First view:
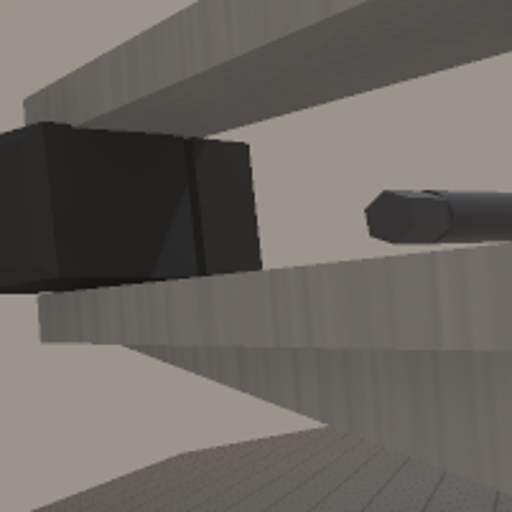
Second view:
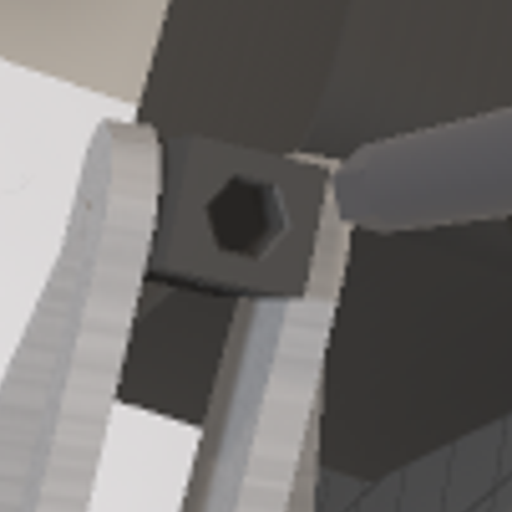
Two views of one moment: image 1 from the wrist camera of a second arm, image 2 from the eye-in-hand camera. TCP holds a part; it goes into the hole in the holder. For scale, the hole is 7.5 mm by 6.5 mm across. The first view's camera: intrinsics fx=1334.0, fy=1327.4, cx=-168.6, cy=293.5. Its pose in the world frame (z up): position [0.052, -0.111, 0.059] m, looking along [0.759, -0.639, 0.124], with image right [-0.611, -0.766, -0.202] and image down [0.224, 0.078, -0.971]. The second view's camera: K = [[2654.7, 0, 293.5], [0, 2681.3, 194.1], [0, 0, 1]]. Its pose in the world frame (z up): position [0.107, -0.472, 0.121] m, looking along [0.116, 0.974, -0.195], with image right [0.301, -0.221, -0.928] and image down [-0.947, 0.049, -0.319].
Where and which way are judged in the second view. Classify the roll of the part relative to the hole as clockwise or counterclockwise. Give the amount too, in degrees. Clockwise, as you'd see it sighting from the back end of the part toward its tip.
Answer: 3.7° clockwise
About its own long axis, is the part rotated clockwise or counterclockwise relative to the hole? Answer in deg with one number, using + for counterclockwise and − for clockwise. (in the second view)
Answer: -3.7
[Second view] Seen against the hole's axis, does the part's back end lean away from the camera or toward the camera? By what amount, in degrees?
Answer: 1.4° toward
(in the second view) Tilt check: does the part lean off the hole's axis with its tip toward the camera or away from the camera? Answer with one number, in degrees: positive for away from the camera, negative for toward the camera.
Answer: +1.4
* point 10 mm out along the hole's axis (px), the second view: (278, 215)
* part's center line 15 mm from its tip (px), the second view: (428, 178)
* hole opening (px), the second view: (248, 218)
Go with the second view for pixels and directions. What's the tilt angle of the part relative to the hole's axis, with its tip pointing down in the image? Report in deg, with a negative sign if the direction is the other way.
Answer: +1.7
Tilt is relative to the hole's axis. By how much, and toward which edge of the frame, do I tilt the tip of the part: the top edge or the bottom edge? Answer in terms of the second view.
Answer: 1.7° toward the top edge
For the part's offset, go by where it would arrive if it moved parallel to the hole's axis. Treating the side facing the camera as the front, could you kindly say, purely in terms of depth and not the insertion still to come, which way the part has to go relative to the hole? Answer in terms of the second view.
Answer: Toward the back
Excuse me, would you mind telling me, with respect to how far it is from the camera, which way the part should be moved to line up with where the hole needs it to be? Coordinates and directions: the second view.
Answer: Farther from the camera
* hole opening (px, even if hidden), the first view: (203, 219)
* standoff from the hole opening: 39.8 mm
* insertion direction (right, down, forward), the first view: [-0.78, 0.01, -0.63]
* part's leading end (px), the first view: (388, 217)
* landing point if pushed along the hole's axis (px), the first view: (193, 207)
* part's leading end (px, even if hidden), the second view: (369, 189)
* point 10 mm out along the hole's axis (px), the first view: (259, 222)
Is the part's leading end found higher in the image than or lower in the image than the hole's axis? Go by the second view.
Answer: higher
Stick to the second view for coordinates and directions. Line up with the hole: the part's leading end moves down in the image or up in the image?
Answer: down
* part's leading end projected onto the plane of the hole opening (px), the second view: (235, 202)
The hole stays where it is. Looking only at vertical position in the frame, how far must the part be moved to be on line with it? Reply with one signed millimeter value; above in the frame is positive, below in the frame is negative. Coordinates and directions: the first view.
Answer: -1.3 mm
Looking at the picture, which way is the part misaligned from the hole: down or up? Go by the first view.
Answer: Up
